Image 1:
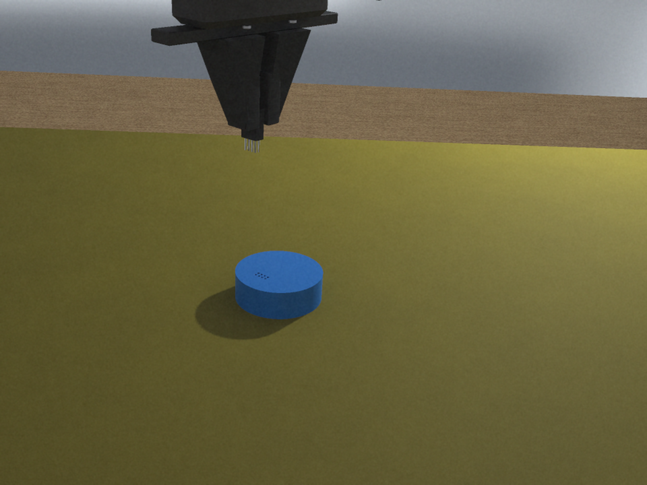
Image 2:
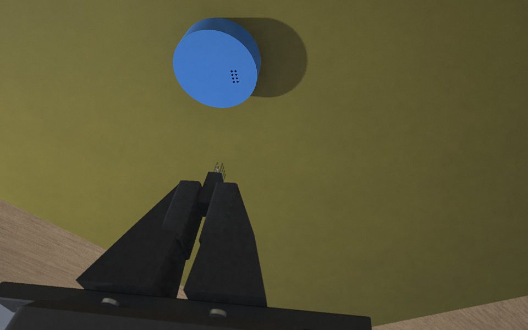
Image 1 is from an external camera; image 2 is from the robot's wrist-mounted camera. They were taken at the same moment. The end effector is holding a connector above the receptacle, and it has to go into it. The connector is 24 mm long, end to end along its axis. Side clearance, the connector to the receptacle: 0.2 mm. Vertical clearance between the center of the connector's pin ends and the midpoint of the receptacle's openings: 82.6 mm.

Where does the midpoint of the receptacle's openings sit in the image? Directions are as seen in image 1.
(261, 275)

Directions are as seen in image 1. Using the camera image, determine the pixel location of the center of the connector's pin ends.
(251, 150)

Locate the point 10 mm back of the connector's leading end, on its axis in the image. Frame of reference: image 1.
(252, 133)

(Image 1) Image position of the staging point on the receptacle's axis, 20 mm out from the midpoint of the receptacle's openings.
(262, 246)

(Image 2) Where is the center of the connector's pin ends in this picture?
(221, 168)

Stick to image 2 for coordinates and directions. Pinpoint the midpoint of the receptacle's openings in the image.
(234, 76)

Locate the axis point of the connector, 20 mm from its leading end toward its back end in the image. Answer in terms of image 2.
(209, 202)

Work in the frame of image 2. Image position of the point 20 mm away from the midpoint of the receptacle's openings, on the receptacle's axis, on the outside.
(228, 93)

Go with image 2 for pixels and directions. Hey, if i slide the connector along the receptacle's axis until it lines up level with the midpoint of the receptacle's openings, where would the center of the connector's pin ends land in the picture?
(248, 78)

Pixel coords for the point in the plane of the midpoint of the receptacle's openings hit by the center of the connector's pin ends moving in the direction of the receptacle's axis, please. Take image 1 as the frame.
(250, 280)

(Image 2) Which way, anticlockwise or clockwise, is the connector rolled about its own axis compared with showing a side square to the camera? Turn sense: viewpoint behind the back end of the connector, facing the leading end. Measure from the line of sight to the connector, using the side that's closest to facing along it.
Anticlockwise

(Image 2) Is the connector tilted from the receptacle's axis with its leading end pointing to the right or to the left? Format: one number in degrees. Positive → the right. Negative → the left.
2

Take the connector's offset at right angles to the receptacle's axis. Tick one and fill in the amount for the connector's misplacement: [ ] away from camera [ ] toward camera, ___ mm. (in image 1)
Toward camera, 6 mm

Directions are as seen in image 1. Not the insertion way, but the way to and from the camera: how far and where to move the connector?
6 mm farther from the camera
